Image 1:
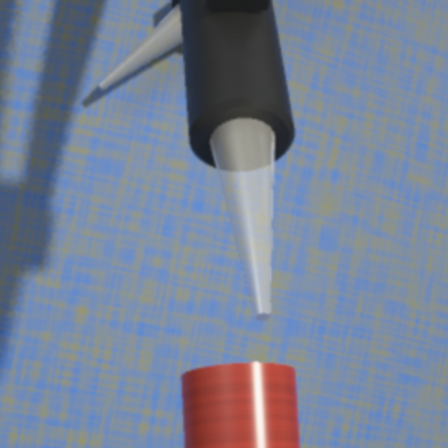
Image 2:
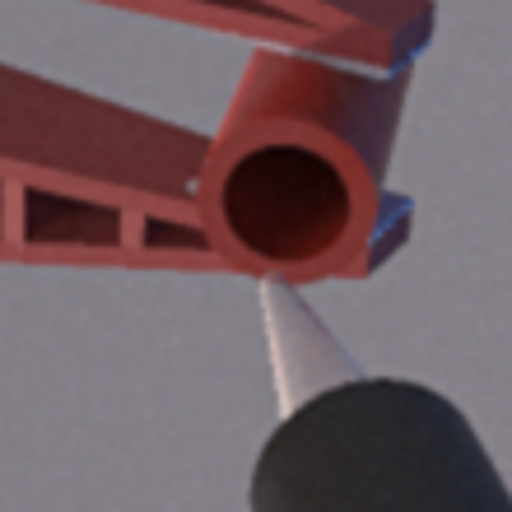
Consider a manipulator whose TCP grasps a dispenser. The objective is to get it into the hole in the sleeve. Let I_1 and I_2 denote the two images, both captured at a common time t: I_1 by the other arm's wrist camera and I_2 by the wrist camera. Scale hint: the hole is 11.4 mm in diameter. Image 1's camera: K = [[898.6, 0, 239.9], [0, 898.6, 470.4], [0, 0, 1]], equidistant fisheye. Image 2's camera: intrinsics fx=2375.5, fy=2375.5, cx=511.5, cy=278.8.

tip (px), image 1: [262, 316]
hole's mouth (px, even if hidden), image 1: [238, 373]
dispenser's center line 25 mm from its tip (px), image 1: [247, 184]
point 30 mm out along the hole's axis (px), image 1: [227, 173]
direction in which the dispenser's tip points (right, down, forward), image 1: [0.08, 0.92, -0.39]
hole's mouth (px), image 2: [286, 203]
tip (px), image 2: [272, 281]
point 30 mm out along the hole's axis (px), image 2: [233, 357]
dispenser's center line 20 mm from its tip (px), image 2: [322, 387]
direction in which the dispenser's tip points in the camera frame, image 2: [-0.28, -0.41, 0.87]
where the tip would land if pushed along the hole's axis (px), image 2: [284, 243]
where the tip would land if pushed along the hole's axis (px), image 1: [266, 372]
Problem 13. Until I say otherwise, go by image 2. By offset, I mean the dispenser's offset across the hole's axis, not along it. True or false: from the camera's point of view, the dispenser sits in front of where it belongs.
False
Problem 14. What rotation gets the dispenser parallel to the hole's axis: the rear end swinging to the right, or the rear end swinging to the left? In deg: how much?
18° left
